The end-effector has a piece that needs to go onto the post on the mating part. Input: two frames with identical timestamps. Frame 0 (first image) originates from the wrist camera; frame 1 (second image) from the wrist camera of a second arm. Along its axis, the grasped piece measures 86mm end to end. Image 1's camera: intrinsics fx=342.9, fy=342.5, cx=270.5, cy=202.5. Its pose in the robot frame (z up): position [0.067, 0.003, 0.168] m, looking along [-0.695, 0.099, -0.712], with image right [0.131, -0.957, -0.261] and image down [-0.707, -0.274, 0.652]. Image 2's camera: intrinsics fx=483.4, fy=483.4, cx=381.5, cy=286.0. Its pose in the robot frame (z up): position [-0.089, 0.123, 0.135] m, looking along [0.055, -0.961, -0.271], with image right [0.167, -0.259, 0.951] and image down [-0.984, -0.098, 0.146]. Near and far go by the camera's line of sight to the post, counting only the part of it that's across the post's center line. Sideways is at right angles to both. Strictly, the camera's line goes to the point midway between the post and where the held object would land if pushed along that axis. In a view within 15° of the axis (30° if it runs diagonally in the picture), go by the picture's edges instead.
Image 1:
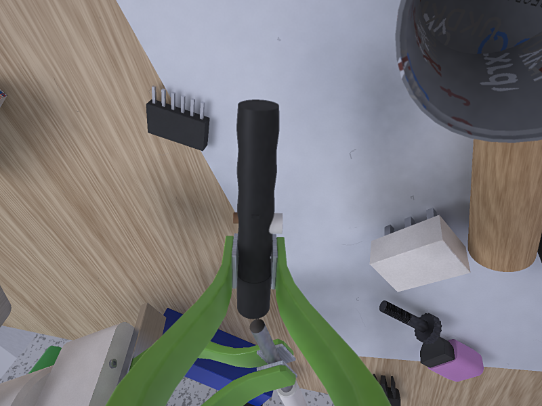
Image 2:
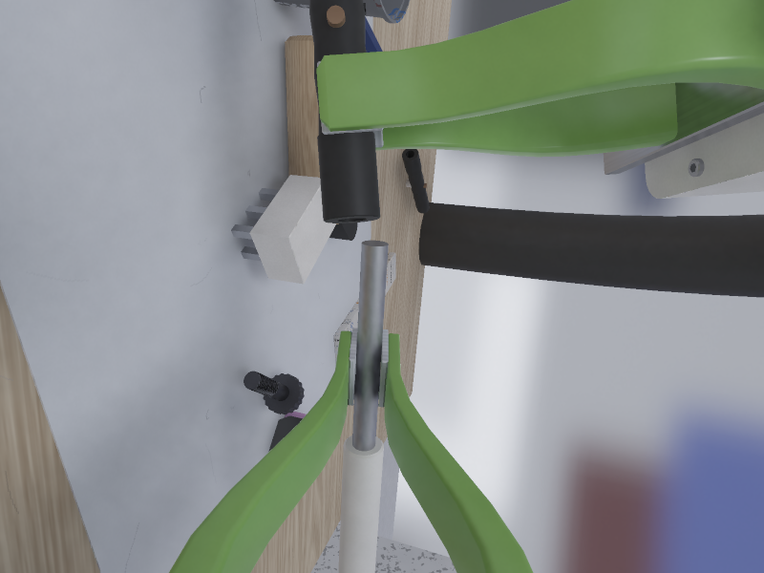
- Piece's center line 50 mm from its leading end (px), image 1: [255, 207]
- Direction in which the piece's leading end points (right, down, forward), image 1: [-0.04, 0.86, 0.51]
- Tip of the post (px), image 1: [257, 325]
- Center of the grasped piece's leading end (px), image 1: [253, 306]
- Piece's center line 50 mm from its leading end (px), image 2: [337, 13]
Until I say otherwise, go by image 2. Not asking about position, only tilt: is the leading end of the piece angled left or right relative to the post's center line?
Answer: Right
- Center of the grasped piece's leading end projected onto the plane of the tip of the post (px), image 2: [351, 242]
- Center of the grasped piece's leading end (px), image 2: [352, 219]
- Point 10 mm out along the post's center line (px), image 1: [250, 312]
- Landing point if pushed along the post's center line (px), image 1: [256, 313]
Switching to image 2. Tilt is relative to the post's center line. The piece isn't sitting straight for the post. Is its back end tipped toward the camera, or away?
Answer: Away
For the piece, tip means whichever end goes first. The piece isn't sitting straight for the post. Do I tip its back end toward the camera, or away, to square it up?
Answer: Toward
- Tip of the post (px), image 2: [375, 243]
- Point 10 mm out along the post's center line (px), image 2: [377, 203]
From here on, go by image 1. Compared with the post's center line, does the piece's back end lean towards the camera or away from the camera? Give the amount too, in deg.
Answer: Away, 0.6°
